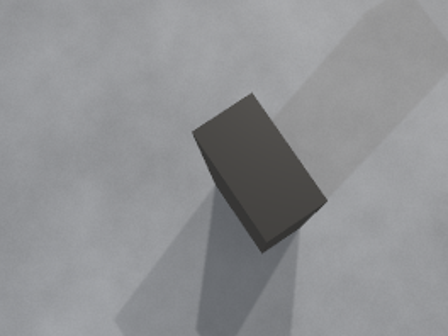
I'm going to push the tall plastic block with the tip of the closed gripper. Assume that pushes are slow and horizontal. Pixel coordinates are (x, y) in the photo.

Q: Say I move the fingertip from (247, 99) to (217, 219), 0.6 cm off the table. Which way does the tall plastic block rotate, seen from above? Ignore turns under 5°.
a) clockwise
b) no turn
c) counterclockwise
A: c

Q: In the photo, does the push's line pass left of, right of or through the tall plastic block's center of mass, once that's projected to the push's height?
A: Left of it

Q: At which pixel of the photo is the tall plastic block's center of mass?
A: (258, 190)
